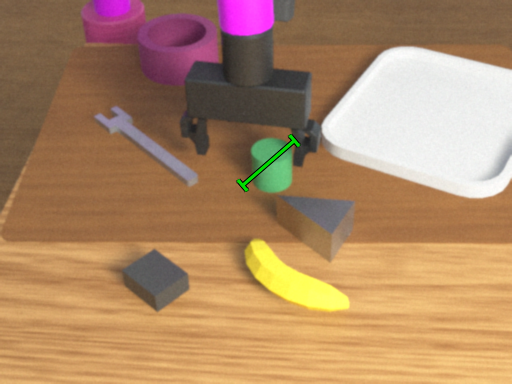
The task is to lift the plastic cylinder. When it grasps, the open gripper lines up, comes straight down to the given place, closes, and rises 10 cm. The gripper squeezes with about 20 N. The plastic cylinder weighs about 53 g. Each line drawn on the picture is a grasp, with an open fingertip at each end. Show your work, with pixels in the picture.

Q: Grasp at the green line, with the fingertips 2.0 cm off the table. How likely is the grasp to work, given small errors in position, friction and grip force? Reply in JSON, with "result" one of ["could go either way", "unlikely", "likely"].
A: Open fingertips: [242, 185] and [294, 140]
Way in: clear.
The fingers overlap it by 2.0 cm from their tips.
Width at the pads: 4.2 cm
Once gripped, the pads press on it head-on.
Weight: about 53 g
Center of mass: [271, 165], 0.5 cm horizontally from the middle of where it's gripped
The pads can hold that.
Answer: {"result": "likely"}
